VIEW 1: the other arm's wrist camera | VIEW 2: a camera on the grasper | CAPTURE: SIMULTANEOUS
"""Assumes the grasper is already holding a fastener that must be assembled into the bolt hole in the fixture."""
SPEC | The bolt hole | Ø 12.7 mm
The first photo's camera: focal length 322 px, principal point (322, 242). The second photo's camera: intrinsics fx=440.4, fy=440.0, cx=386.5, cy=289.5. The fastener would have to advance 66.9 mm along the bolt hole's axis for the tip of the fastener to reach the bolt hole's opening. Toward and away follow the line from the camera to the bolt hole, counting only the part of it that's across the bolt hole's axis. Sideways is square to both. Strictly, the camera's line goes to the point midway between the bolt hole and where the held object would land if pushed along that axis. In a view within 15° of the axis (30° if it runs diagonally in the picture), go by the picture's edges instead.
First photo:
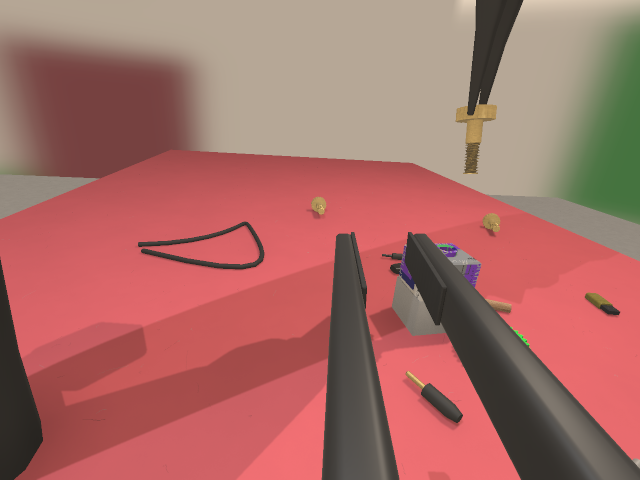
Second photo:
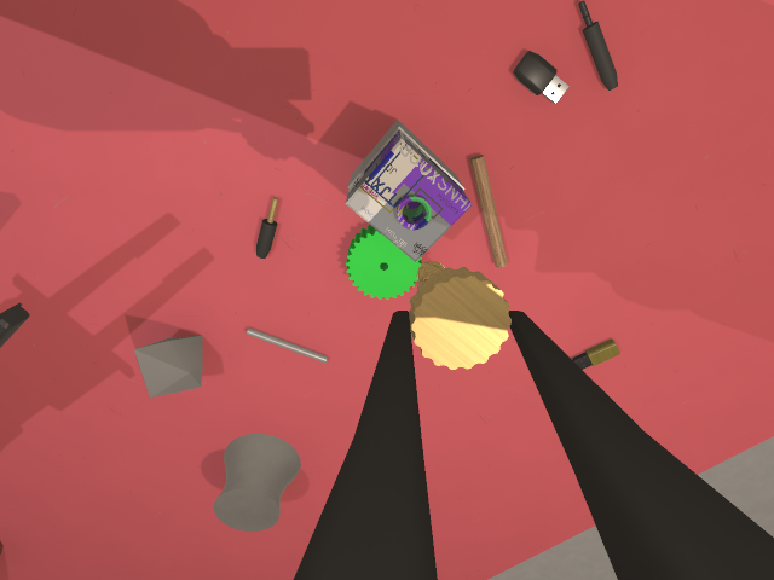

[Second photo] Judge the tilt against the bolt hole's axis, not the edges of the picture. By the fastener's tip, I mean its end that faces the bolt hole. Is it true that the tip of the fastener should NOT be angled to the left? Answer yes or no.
yes

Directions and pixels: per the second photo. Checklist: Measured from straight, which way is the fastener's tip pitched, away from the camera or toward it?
The tip is pitched 8° away from the camera.

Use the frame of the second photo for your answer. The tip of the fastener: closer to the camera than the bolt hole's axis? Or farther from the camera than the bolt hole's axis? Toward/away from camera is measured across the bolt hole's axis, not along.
farther
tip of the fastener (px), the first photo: (470, 173)
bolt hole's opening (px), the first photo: (447, 248)
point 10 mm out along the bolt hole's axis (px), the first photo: (449, 237)
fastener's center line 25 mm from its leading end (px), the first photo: (473, 142)
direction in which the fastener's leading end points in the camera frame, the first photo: [0.02, 0.97, 0.23]
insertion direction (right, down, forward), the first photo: [-0.07, 0.92, 0.38]
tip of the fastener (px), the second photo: (431, 274)
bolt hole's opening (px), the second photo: (414, 213)
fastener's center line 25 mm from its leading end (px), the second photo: (443, 295)
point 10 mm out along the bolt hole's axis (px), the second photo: (415, 219)
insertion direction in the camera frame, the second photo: [0.00, -0.46, 0.89]
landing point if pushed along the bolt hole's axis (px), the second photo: (419, 220)
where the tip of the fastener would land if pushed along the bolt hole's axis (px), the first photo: (452, 248)

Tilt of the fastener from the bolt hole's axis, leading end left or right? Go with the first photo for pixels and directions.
right

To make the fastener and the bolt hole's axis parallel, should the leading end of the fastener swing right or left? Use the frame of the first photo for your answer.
left
